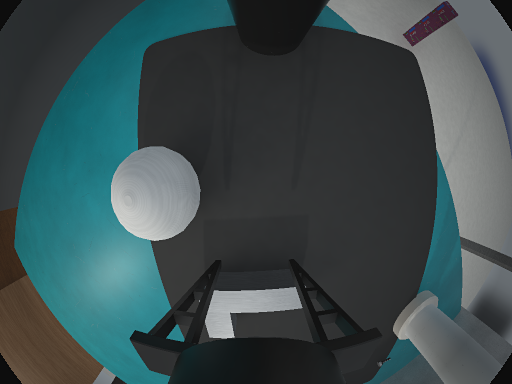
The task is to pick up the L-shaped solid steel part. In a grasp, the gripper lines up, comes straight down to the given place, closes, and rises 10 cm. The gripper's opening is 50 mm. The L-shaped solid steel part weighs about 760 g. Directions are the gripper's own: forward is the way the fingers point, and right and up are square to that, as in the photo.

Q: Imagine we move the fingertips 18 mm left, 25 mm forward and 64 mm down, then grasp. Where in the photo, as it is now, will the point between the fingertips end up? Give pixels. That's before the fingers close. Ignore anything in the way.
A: (237, 305)

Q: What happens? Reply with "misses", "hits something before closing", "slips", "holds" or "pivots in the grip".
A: hits something before closing
